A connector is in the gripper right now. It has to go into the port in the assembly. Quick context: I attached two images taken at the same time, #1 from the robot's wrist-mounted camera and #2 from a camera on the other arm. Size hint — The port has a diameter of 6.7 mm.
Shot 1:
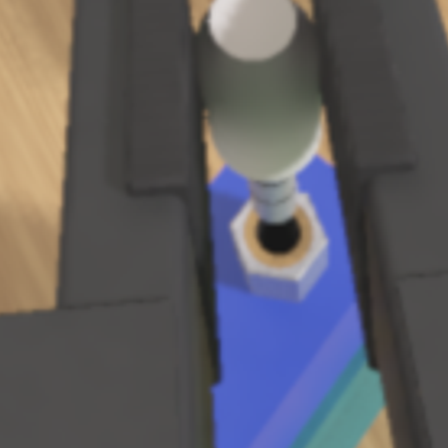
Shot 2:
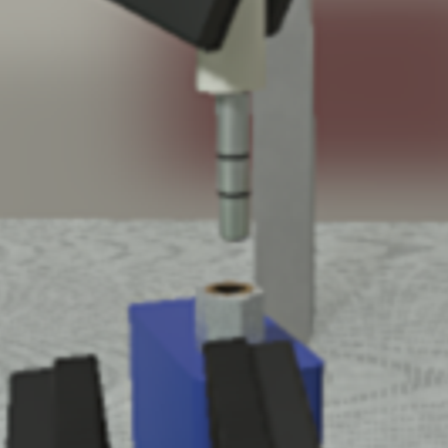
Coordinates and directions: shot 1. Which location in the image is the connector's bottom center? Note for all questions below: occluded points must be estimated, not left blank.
(274, 200)
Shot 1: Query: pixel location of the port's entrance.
(278, 232)
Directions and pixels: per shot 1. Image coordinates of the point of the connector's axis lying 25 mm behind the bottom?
(266, 139)
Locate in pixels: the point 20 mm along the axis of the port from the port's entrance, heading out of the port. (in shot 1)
(273, 188)
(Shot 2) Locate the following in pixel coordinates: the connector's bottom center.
(235, 239)
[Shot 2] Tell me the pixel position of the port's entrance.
(229, 288)
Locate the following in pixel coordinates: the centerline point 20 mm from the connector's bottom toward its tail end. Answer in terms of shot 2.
(233, 139)
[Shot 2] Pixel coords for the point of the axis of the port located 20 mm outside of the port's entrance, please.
(228, 190)
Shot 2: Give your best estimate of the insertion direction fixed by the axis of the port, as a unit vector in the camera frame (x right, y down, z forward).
[0.04, 0.98, 0.17]
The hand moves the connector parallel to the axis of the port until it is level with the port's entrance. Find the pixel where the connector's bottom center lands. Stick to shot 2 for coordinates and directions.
(235, 289)
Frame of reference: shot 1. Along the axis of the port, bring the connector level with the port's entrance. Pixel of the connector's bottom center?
(276, 222)
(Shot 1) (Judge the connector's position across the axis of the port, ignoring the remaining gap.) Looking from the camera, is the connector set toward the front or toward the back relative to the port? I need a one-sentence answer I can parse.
It is set toward the back.
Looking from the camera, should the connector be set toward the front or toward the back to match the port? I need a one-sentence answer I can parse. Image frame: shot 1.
It should be set toward the front.
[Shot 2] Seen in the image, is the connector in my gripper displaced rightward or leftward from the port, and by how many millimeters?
Rightward, 1 mm
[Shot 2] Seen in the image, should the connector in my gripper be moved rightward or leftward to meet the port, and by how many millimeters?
Leftward, 1 mm
